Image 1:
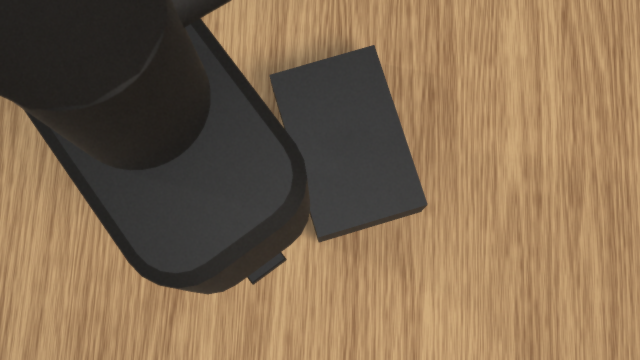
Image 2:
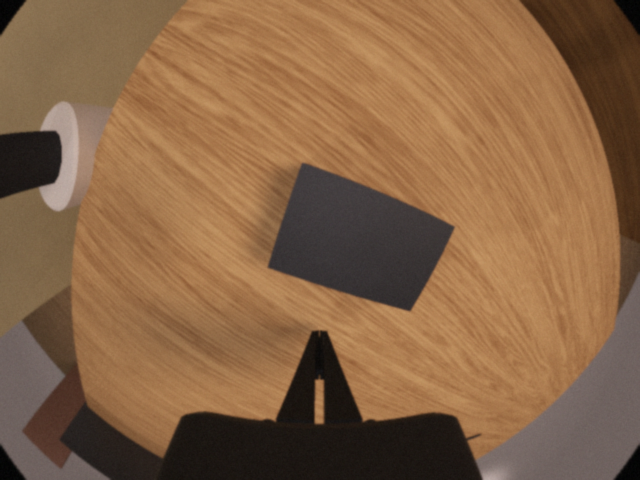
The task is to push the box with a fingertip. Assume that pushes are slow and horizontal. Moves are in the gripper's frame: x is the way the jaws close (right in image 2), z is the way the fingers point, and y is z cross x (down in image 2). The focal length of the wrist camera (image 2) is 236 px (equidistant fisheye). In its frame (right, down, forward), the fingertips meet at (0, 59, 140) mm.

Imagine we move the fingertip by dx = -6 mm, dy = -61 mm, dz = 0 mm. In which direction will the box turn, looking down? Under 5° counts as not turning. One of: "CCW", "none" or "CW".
CW
